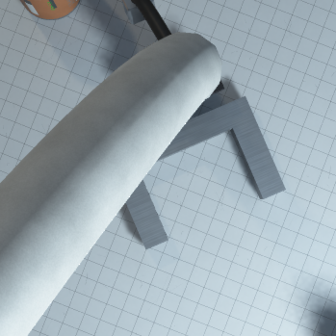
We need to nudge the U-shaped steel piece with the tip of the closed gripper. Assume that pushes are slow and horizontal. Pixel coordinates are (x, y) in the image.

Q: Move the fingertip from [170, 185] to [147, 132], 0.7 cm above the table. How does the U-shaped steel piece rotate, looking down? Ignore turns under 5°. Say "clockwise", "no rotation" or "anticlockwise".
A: clockwise

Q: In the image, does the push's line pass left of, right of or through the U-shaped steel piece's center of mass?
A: Left of it

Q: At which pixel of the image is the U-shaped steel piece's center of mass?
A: [190, 161]
